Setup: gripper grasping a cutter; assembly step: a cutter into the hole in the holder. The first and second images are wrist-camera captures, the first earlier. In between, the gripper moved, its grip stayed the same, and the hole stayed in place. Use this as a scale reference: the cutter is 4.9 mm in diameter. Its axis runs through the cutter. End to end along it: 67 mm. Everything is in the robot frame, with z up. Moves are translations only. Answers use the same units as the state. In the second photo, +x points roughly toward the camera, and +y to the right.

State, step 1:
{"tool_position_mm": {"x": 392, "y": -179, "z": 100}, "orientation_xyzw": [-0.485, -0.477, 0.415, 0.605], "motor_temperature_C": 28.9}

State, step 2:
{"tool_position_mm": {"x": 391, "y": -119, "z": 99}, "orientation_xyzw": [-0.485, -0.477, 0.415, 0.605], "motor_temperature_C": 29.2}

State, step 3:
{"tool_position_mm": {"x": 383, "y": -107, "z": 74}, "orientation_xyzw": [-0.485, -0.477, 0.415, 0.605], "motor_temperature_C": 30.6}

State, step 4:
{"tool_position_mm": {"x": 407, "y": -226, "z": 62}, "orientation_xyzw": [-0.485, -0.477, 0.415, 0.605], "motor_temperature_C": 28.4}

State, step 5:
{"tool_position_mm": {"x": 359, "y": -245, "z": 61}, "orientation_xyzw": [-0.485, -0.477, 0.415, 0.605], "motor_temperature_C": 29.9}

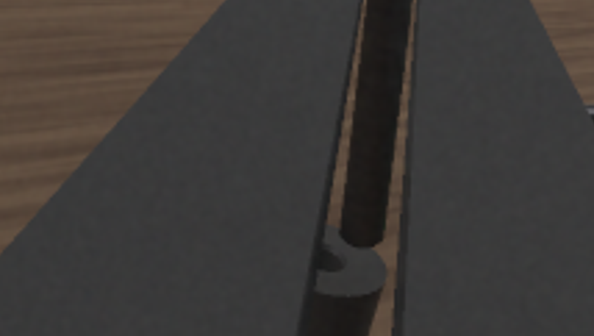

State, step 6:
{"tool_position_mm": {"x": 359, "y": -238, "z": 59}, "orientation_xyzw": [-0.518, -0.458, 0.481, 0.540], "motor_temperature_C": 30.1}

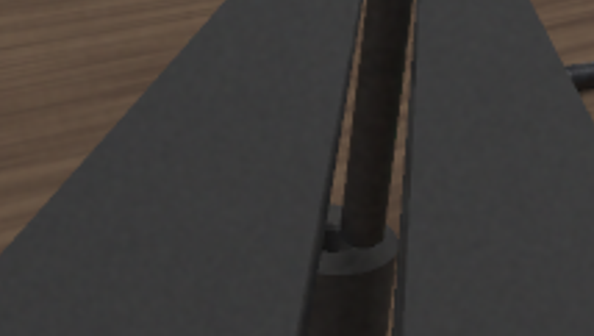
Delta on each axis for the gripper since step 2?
{"x": -32, "y": -119, "z": -40}
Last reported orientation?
[-0.518, -0.458, 0.481, 0.540]
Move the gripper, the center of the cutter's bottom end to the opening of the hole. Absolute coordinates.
{"x": 357, "y": -241, "z": 58}
